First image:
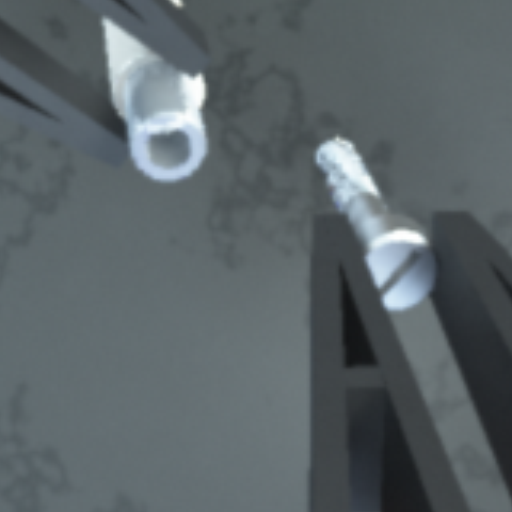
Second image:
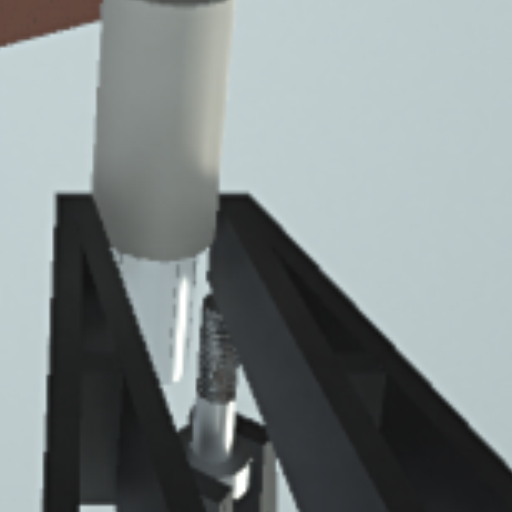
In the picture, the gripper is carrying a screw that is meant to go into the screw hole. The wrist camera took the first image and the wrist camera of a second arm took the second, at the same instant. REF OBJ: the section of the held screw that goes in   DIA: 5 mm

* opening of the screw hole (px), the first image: (168, 148)
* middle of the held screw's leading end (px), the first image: (335, 156)
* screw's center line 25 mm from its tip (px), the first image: (394, 268)
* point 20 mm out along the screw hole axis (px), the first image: (185, 231)
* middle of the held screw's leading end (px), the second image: (223, 303)
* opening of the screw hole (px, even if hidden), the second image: (141, 358)
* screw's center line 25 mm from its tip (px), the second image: (209, 467)
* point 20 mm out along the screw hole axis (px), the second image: (130, 508)
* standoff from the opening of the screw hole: 4.5 mm
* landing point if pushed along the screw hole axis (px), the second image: (226, 271)
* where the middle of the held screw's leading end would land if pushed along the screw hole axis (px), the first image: (327, 139)
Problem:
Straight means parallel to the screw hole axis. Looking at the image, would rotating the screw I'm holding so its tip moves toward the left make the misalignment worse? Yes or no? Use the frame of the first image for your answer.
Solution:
Yes
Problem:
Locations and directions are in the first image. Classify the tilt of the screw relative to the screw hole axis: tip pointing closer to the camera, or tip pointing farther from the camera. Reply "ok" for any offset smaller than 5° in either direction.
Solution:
ok
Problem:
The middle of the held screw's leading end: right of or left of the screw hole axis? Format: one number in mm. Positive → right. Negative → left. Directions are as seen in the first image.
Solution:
19.9
